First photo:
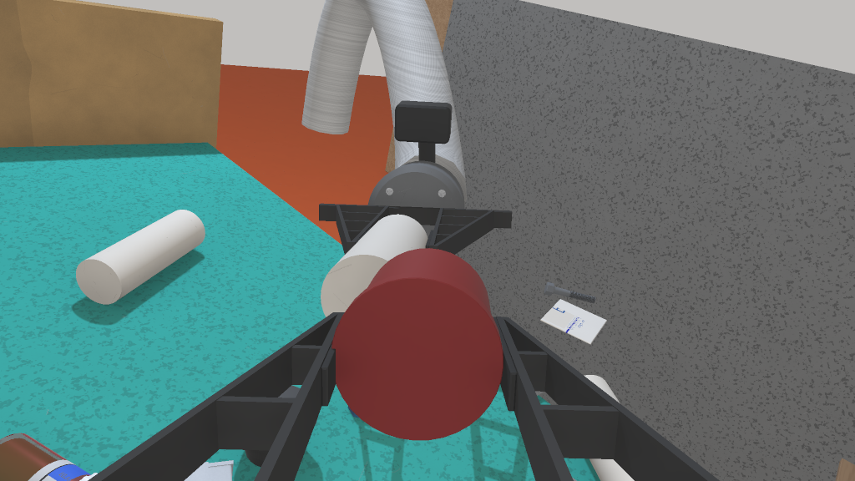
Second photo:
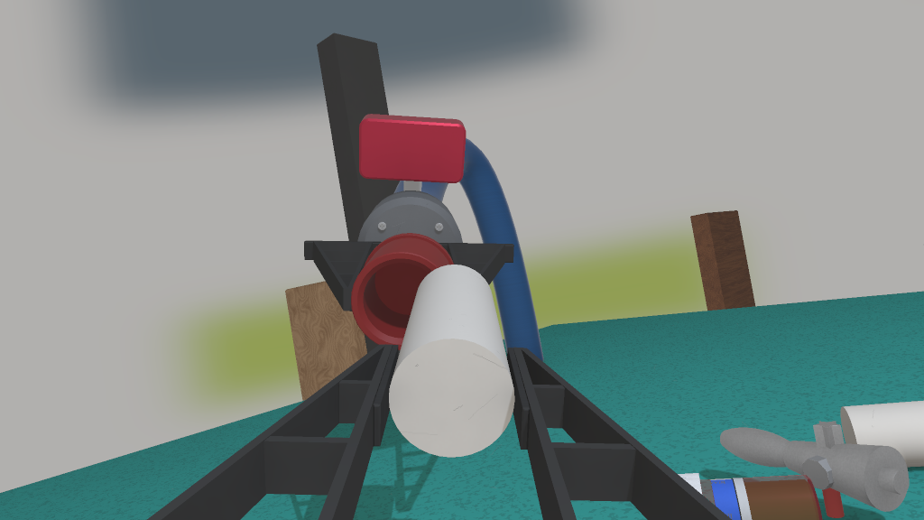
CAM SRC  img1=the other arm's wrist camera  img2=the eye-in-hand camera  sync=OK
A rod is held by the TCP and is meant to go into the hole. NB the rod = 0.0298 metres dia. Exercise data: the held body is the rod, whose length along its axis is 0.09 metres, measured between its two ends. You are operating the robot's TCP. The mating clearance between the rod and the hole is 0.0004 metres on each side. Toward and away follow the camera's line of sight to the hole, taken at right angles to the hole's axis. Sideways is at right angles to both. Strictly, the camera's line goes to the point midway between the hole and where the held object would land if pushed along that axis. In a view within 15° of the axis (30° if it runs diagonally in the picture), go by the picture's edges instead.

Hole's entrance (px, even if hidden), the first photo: [427, 308]
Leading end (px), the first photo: [365, 299]
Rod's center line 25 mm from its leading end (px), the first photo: [377, 279]
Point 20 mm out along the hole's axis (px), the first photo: [431, 291]
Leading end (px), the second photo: [454, 302]
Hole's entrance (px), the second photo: [401, 302]
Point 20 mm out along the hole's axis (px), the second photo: [396, 316]
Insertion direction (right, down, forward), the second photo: [-0.01, -0.18, 0.98]
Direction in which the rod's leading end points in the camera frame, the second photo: [-0.01, -0.18, 0.98]
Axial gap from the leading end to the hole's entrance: 0.0031 m
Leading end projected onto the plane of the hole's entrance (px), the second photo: [454, 300]
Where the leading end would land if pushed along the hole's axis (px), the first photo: [364, 302]

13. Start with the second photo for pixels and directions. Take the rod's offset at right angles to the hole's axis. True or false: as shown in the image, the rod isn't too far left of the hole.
True

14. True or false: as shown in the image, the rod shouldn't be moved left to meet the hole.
False

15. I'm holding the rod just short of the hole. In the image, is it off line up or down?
up

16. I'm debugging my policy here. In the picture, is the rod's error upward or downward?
Upward

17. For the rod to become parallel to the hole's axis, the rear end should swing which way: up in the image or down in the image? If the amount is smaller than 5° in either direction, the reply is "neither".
neither
